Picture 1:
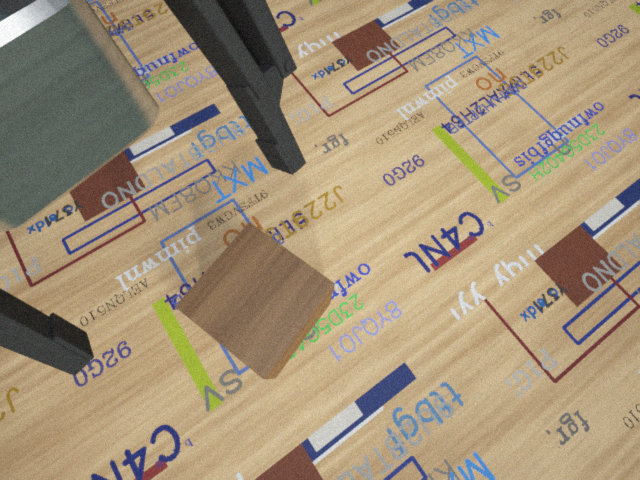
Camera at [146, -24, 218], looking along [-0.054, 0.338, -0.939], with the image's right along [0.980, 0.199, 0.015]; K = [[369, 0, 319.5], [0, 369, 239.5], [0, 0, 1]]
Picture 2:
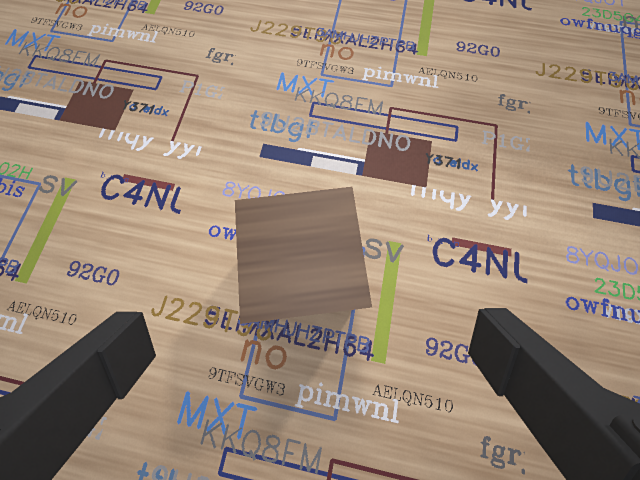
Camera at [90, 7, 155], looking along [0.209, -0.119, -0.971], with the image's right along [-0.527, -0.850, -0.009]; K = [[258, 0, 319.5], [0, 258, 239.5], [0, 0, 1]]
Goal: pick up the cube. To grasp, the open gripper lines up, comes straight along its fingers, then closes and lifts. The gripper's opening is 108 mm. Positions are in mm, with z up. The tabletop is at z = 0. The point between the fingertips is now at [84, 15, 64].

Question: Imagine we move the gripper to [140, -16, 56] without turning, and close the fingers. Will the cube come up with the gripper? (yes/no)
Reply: no

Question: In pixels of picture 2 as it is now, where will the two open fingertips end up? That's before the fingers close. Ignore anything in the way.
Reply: [180, 173] and [435, 170]
